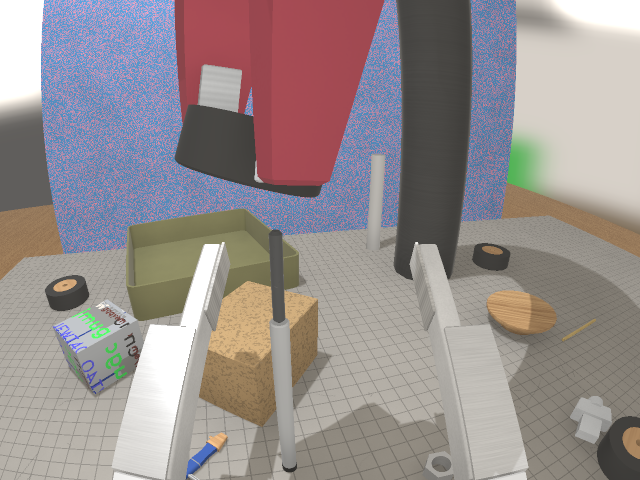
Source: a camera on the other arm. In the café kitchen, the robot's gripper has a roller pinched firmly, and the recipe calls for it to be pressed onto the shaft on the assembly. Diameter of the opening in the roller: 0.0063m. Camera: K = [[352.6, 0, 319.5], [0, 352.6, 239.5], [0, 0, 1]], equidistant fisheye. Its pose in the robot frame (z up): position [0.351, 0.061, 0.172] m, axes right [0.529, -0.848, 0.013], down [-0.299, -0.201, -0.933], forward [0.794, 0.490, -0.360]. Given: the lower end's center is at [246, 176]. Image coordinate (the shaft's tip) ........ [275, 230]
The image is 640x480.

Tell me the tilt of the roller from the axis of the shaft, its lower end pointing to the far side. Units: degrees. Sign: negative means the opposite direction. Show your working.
If it were straight, the roller would be seen about 79° from end-on
It's seen about 84° from end-on
Its back end leans 84 - 79 = 5° to the far side, so its lower end points to the near side
Final answer: -5
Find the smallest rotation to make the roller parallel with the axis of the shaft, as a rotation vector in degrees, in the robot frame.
[-9, -15, 0]
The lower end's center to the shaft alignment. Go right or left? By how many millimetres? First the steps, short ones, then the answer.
Lower end at [246, 176], shaft at [275, 230]
Gap along the axis ≈ 17.2 mm
Pushed straight on, it lands at [249, 227]
Its miss has a component of 26.1 px left
Scale that way ≈ 3.03 px/mm
Offset = 26.1 / 3.03 = 8.6 mm
Final answer: Right, 8.6 mm
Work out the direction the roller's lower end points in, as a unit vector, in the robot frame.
[-0.26, 0.16, -0.95]
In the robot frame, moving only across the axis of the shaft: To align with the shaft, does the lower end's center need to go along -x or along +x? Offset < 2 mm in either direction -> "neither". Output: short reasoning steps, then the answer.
Move right ≈ 8.6 mm, along [0.66, -0.75, 0.00]
Move to the far side ≈ -4.3 mm, along [0.75, 0.66, 0.00]
x: 8.6 × 0.66 + -4.3 × 0.75 = 2.5 mm
Final answer: +x
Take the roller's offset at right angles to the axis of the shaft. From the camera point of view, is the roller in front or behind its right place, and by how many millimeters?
Behind, 4.3 mm
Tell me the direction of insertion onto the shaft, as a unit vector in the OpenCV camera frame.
[-0.01, 0.93, 0.36]
